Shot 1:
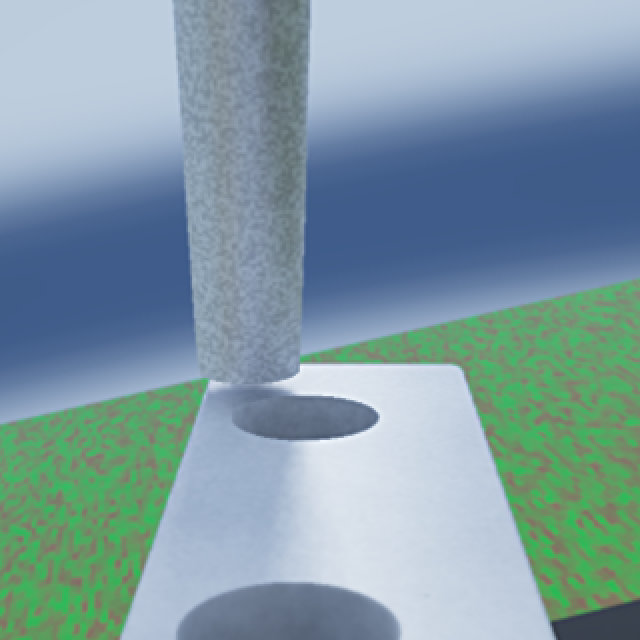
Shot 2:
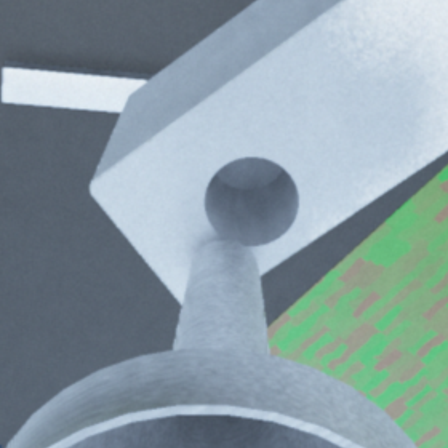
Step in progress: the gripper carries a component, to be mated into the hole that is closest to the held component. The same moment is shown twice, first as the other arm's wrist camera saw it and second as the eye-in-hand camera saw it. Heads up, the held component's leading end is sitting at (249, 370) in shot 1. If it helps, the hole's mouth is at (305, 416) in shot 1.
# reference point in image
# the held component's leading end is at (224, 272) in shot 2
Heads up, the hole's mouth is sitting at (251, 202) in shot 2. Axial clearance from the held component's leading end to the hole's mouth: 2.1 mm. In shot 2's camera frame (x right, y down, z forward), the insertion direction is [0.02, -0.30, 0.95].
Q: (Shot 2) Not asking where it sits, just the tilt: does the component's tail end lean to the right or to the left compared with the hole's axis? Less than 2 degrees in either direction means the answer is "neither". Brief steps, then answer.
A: Tip at (224, 272)
50 mm back along its center line: (217, 435)
If it were straight, that would be at (223, 435)
The difference has a component of 6.1 px to the left
At about 8.27 px/mm, that's 6.1 / 8.27 = 0.7 mm
Its tail end leans asin(0.7 / 50) = 1° that way, so its tip points to the right
Answer: neither

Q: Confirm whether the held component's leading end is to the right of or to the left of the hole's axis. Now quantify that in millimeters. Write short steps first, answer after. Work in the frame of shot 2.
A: Tip at (224, 272), hole at (251, 202)
Gap along the axis ≈ 2.1 mm
Pushed straight in, it lands at (224, 267)
Its miss has a component of 29.3 px to the left
Scale that way ≈ 5.88 px/mm
Offset = 29.3 / 5.88 = 5.0 mm
Answer: 5.0 mm left

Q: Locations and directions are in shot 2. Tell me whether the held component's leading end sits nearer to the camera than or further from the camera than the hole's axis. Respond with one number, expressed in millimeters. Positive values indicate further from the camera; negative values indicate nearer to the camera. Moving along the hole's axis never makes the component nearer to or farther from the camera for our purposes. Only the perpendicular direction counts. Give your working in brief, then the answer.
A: Shot 2: tip at (224, 272), hole at (251, 202)
Shot 1: tip at (249, 370), hole at (305, 416)
Let g be the gap along the axis, d the offset away from shot 2's camera, and s the offset to the right in shot 2
s ≈ -5.0 mm
In shot 2 it looks 11.4 mm out along the axis: 0.33 g + 0.94 d + 0.04 s = 11.4
In shot 1 it looks 5.4 mm out along the axis: 0.95 g + 0.18 d - 0.25 s = 5.4
Solving: g = 2.2 mm, d = 11.6 mm
Answer: 11.6

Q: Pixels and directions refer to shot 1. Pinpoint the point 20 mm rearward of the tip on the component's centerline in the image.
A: (245, 192)

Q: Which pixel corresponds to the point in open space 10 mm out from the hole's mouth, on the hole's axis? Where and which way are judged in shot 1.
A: (304, 325)

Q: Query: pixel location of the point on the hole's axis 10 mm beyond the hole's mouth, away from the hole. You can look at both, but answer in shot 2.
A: (253, 222)

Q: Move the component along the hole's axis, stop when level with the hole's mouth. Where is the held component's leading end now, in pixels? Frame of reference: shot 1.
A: (249, 388)
